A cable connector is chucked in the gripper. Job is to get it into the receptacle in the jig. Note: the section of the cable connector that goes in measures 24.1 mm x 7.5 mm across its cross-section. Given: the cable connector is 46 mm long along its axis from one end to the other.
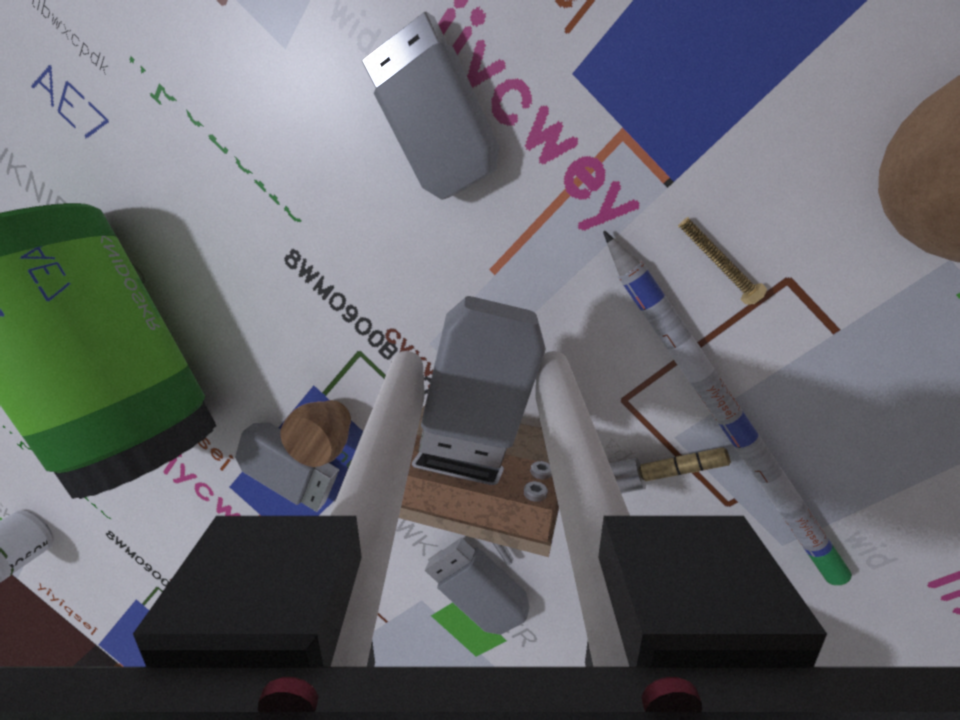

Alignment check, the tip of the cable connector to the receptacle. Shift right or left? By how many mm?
Left, 0.6 mm
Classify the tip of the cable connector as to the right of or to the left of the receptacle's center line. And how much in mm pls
Right, 0.6 mm
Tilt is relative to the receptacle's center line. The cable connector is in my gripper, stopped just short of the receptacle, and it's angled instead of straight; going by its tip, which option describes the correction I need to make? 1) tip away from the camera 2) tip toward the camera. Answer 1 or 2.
2
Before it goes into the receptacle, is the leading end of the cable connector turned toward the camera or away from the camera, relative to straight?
away
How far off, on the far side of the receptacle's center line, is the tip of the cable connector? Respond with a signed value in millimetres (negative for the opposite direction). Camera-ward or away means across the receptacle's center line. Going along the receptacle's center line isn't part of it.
-1.7
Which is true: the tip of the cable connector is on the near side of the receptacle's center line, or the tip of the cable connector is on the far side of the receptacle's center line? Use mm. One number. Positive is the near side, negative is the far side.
1.7
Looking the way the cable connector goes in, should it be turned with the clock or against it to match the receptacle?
With it
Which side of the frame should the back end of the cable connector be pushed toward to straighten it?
Left
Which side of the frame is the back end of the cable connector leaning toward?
Right
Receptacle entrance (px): [457, 466]
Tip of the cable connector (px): [460, 452]
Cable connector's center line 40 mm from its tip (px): [495, 330]
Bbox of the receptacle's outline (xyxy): [414, 450, 500, 483]
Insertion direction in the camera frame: [-0.06, 0.91, 0.42]
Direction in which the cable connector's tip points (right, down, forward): [-0.24, 0.86, 0.45]
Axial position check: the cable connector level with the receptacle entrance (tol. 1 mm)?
No
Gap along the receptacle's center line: 6.0 mm
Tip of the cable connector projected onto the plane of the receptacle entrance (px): [459, 469]
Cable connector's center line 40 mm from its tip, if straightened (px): [466, 323]
